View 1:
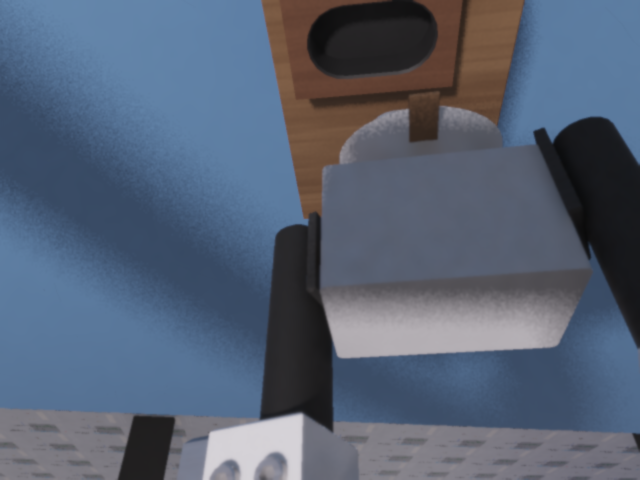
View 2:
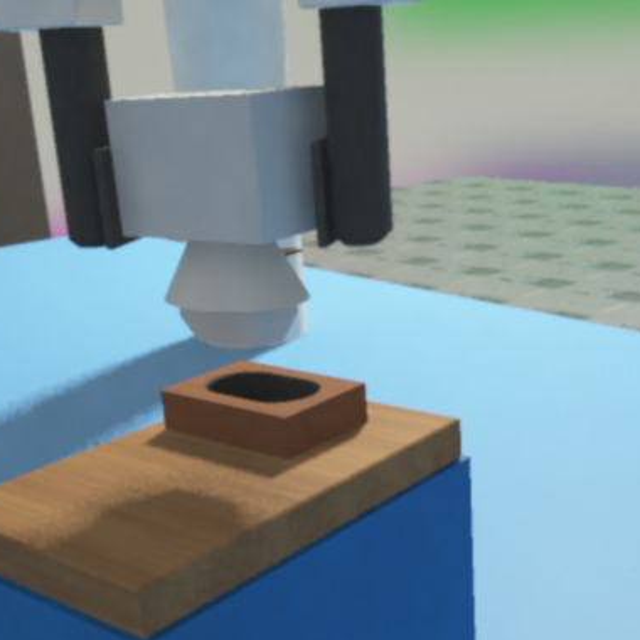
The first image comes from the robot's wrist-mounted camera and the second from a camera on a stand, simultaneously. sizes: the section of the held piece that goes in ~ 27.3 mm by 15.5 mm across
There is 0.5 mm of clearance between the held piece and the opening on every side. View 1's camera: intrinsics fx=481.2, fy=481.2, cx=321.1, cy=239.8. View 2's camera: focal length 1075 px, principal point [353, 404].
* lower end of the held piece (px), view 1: [415, 130]
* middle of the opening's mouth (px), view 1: [371, 42]
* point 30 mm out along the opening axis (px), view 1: [382, 123]
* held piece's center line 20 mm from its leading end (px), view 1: [426, 193]
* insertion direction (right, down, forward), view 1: [0.00, -0.77, 0.64]
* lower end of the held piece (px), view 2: [240, 336]
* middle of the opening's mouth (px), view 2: [262, 386]
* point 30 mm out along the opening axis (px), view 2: [249, 254]
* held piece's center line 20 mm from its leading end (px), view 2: [230, 240]
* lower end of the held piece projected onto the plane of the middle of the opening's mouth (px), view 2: [247, 409]
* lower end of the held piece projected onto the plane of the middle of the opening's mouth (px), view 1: [407, 89]

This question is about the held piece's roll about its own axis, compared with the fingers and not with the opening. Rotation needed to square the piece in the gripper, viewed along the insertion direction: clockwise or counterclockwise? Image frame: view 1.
Counterclockwise

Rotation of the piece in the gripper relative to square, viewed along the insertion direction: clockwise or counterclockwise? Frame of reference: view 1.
Clockwise

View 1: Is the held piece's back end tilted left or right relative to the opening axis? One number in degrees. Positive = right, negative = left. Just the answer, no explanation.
-1

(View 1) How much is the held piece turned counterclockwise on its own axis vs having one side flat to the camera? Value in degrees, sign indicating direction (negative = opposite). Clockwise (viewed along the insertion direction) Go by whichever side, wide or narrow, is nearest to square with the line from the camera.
-8

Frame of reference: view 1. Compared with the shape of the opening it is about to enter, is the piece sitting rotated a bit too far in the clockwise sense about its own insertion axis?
No

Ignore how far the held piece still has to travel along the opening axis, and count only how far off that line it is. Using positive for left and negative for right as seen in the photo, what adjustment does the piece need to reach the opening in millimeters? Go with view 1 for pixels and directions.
+6.3 mm

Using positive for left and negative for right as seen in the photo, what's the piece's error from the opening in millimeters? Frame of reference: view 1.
-6.3 mm

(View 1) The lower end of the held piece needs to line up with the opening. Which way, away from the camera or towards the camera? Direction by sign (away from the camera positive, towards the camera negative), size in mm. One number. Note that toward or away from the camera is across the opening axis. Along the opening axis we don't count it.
-14.3

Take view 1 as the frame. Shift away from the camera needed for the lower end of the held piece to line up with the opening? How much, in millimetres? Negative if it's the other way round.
-14.3
